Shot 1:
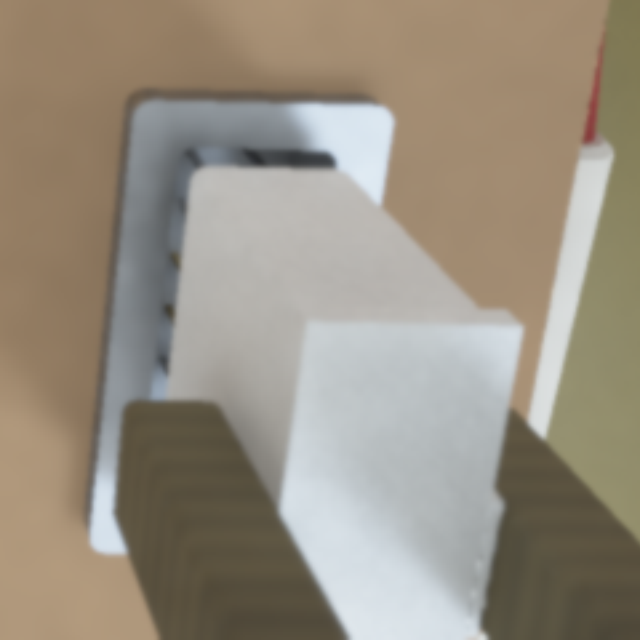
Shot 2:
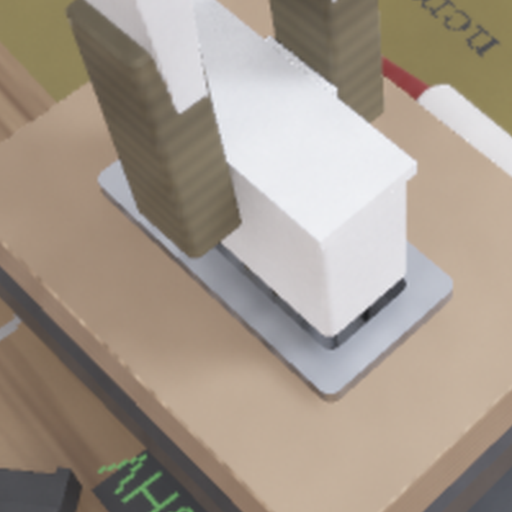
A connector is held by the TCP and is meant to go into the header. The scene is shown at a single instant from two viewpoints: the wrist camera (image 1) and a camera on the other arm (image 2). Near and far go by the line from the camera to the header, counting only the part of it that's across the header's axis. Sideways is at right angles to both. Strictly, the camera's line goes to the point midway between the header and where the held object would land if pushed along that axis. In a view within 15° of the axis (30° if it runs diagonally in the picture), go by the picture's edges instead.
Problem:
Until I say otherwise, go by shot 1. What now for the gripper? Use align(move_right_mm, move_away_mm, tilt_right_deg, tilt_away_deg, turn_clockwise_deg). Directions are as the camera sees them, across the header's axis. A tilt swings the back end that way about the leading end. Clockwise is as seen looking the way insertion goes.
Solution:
align(0.0, 0.0, 0, 0, 0)
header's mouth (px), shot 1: (235, 339)
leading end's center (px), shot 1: (247, 360)
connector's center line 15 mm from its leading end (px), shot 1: (316, 475)
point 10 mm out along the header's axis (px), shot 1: (276, 408)
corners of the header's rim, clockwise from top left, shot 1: (179, 146), (339, 150), (286, 518), (137, 515)
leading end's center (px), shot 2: (268, 217)
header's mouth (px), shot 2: (271, 230)
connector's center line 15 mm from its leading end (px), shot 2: (257, 150)
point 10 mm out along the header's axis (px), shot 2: (264, 188)
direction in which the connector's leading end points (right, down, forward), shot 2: [-0.01, 0.50, 0.87]
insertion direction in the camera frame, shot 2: [-0.01, 0.50, 0.87]
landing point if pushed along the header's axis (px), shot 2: (271, 230)
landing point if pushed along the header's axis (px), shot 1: (234, 339)
